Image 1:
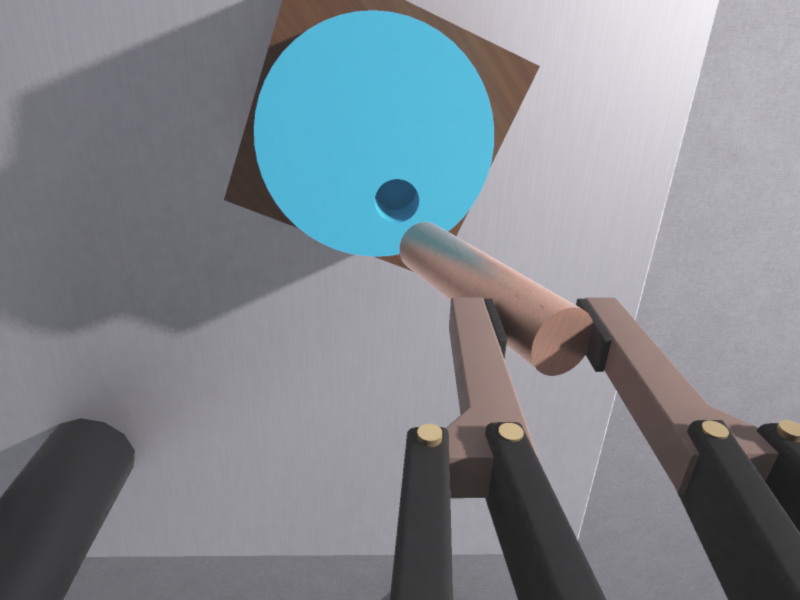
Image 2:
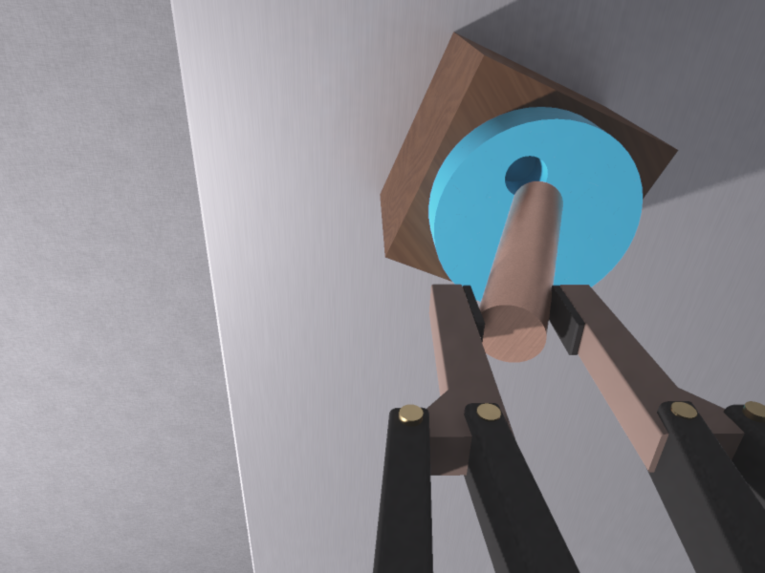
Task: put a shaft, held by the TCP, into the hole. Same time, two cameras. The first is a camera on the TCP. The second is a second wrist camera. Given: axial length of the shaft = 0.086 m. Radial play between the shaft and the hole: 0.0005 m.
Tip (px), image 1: [422, 246]
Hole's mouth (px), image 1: [397, 201]
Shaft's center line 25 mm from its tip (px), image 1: [452, 267]
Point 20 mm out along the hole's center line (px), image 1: [398, 214]
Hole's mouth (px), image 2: [526, 176]
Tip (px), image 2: [537, 204]
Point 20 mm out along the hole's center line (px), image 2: [538, 192]
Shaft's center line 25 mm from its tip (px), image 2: [531, 232]
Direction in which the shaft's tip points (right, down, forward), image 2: [0.32, -0.53, 0.78]
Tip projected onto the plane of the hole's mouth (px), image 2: [510, 166]
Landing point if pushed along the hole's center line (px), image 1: [415, 211]

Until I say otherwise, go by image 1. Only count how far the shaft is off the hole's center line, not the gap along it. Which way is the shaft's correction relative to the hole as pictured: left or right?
Left

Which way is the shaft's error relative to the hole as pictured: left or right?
Right

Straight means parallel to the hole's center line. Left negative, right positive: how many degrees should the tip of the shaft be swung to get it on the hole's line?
21°

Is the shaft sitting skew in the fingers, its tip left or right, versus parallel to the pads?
Left

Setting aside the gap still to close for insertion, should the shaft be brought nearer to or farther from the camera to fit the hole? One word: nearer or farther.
nearer

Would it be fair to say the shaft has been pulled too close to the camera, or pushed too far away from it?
pushed
